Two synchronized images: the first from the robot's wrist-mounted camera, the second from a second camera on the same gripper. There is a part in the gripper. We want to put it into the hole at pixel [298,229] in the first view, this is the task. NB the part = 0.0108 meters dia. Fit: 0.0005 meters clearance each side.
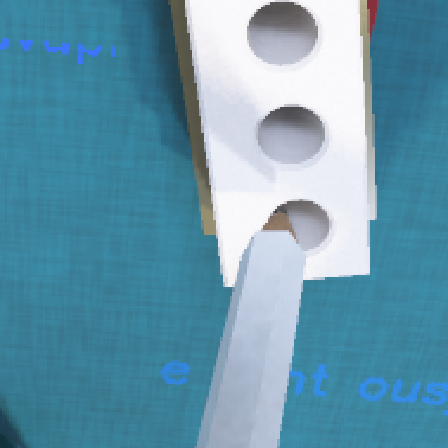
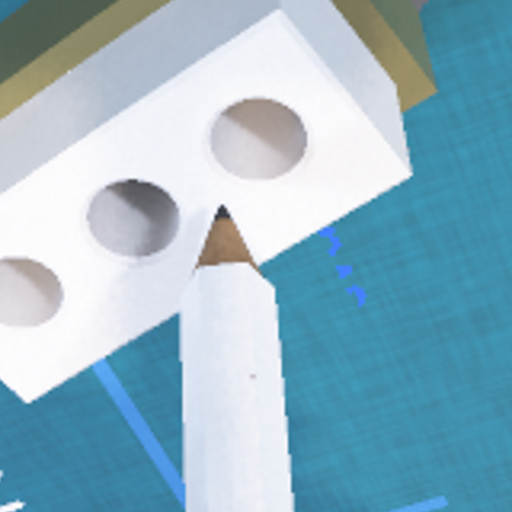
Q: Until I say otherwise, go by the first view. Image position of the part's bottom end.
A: (282, 209)
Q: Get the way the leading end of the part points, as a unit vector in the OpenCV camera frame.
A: [0.21, -0.61, 0.77]
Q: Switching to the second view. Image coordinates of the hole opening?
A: (258, 144)
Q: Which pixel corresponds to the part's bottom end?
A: (222, 208)
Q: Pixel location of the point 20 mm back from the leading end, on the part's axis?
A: (229, 329)
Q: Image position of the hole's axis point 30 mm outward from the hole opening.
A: (261, 292)
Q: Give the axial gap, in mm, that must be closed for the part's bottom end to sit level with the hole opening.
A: 4.1 mm
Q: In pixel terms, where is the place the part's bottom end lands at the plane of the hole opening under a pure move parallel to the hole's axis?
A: (222, 190)
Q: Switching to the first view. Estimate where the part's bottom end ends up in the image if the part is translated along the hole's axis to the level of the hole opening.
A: (280, 196)
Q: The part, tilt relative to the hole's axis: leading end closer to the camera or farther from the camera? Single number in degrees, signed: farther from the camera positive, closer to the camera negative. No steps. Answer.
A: 3
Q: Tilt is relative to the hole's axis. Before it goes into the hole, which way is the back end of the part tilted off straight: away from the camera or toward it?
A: The back end is tilted 3° toward the camera.
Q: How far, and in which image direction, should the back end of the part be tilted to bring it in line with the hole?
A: 9° to the right
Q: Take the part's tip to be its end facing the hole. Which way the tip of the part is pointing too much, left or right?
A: It points too much to the right.
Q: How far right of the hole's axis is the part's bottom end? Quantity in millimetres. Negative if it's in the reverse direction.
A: -2.5
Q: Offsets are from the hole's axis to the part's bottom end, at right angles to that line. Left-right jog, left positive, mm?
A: -2.5 mm
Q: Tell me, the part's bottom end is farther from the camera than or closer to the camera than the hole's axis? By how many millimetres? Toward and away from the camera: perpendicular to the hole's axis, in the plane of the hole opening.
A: 7.5 mm closer
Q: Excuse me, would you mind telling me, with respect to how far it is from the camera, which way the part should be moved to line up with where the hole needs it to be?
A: Farther from the camera
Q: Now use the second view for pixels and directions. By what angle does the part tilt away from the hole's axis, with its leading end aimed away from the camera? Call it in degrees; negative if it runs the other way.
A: -9
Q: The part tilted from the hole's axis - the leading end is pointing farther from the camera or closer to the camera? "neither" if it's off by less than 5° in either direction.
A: closer
